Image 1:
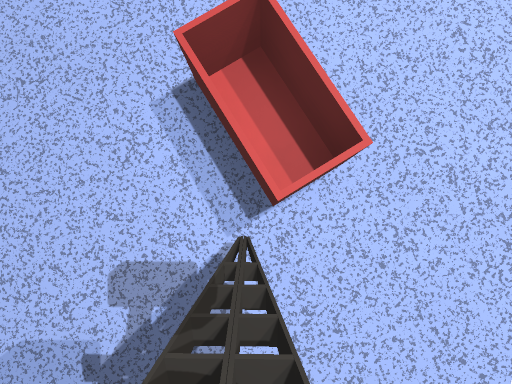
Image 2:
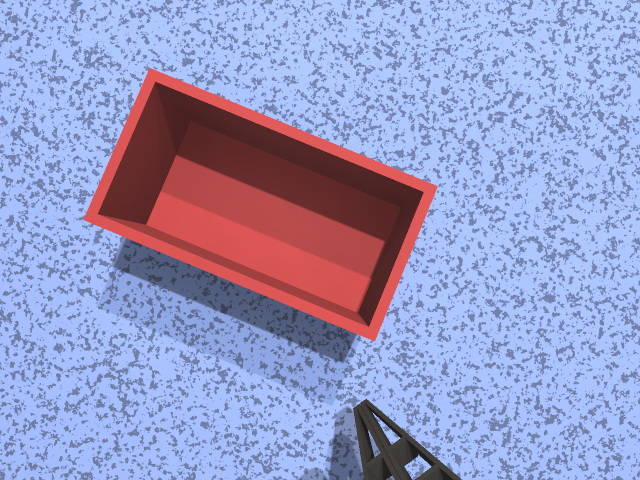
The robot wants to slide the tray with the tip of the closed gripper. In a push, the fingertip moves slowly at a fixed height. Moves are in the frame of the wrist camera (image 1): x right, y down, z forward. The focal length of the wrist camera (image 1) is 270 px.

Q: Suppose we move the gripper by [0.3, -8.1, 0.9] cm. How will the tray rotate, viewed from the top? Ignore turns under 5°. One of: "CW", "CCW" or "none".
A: none

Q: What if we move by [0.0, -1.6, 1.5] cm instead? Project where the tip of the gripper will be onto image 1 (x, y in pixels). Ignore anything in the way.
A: [244, 212]

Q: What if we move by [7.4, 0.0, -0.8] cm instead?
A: [370, 243]

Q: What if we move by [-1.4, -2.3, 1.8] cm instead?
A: [224, 201]
